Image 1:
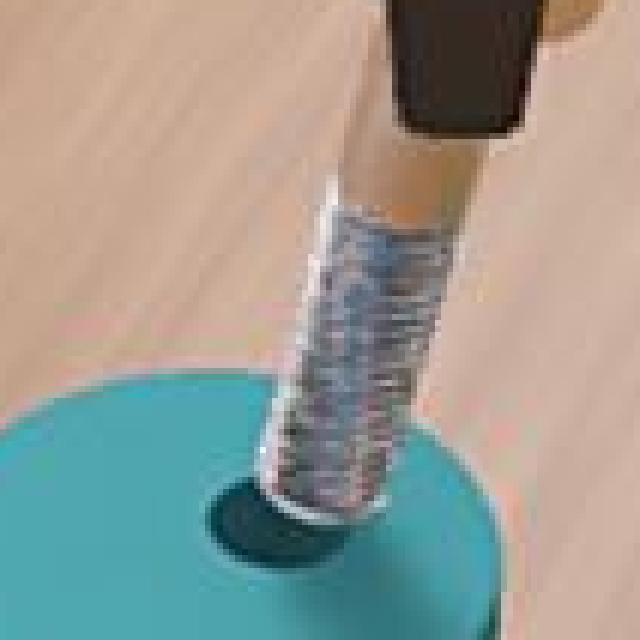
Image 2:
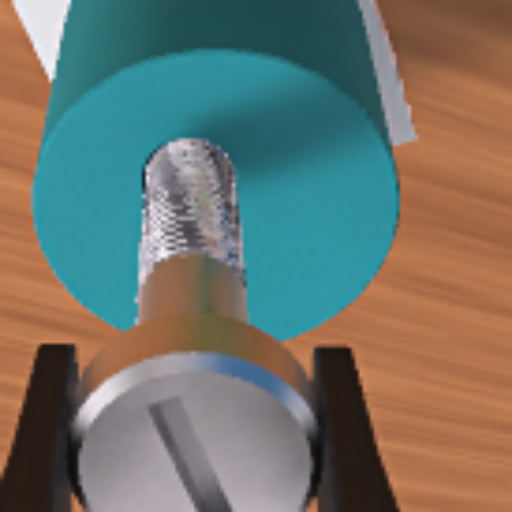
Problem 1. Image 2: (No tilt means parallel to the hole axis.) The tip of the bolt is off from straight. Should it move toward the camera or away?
toward
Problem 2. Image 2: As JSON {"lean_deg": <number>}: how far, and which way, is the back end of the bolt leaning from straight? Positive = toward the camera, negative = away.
{"lean_deg": 11}
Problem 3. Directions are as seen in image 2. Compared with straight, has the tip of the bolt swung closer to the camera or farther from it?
farther
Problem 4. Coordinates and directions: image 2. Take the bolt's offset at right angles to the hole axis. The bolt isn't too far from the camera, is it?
No, it isn't.
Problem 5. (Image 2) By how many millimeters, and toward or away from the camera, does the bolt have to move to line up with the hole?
3.4 mm away from the camera.
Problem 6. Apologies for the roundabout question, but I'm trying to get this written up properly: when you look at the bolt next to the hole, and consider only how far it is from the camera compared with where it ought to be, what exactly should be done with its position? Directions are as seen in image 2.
Move it farther from the camera
